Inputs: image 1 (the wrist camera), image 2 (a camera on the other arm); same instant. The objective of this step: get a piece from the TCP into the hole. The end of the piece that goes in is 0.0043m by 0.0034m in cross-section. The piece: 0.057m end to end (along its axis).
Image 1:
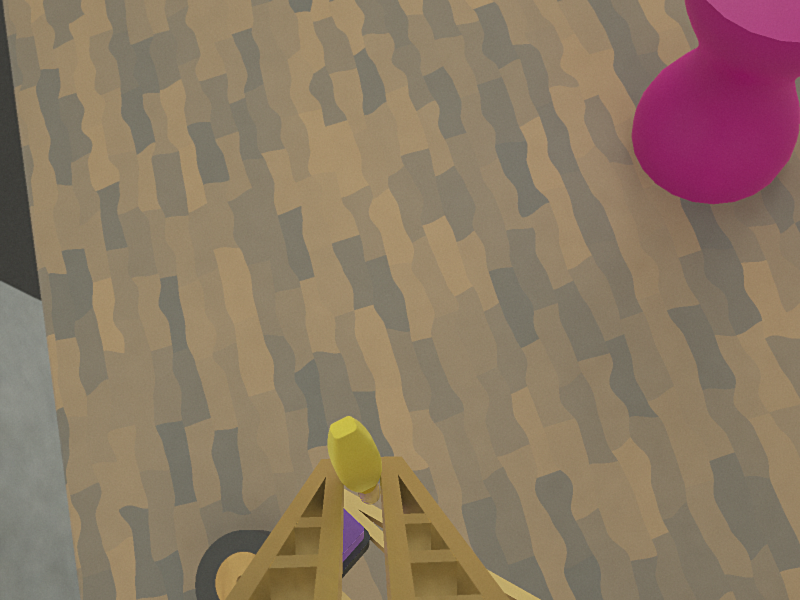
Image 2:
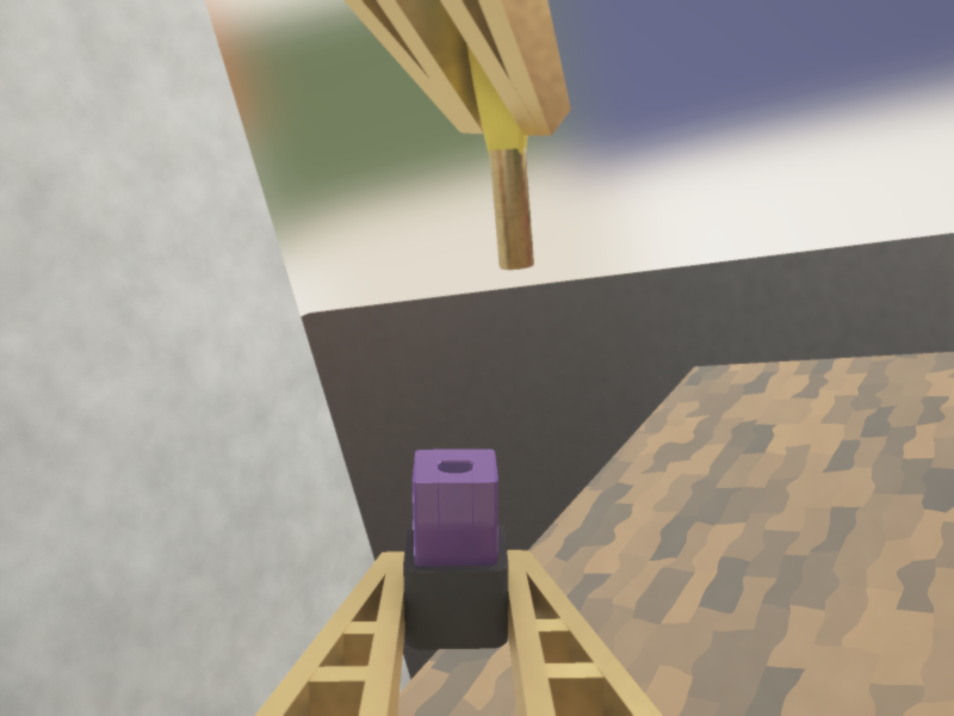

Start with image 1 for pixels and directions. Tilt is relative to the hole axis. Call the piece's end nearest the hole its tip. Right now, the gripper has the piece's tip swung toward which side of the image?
Right
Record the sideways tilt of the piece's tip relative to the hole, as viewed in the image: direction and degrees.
Right, 4°
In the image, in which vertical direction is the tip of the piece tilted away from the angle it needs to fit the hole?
Up
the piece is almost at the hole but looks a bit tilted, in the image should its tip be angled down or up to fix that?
its tip should be angled down.
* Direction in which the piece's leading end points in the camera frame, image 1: [0.03, 0.39, 0.92]
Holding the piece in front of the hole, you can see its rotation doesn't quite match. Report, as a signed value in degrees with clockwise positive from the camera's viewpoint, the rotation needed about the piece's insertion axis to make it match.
-22 degrees
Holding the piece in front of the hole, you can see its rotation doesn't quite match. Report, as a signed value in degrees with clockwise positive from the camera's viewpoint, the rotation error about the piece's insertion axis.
+22 degrees
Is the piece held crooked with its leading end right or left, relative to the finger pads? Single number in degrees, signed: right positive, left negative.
4
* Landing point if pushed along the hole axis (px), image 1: (368, 518)
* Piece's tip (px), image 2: (516, 266)
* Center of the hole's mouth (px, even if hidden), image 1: (331, 530)
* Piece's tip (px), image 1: (369, 493)
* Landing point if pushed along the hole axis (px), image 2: (513, 478)
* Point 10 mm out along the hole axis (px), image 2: (454, 395)
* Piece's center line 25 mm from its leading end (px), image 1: (360, 471)
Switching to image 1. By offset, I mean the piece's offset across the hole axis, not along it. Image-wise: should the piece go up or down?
Down
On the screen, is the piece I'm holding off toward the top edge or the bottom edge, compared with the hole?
top
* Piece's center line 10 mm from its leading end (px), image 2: (510, 183)
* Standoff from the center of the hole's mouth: 28.1 mm
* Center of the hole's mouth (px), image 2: (455, 465)
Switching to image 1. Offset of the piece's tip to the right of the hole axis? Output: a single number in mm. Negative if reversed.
8.5
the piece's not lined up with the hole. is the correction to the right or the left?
to the left
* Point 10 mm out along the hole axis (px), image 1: (330, 522)
